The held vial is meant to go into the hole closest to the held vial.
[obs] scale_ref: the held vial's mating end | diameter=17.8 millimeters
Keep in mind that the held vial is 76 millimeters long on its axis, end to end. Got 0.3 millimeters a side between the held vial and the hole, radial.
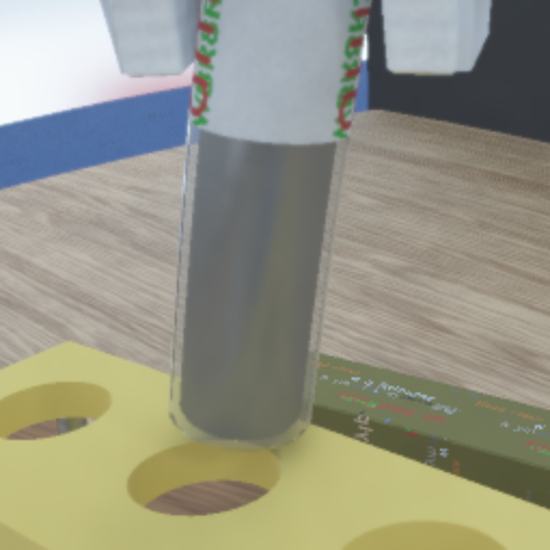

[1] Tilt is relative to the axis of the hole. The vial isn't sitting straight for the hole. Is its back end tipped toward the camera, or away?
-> Toward
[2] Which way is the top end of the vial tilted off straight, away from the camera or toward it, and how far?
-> Toward the camera, 4 degrees
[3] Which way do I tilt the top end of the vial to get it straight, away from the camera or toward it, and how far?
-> Away from the camera, 4 degrees
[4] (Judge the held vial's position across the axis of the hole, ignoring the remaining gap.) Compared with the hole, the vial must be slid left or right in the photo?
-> Left
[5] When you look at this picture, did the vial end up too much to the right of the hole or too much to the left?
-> right
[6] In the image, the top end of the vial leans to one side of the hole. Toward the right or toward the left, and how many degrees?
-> Toward the right, 9°
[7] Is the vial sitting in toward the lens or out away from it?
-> out
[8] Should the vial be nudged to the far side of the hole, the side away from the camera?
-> No
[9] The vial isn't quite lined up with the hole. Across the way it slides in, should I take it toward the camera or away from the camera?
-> toward
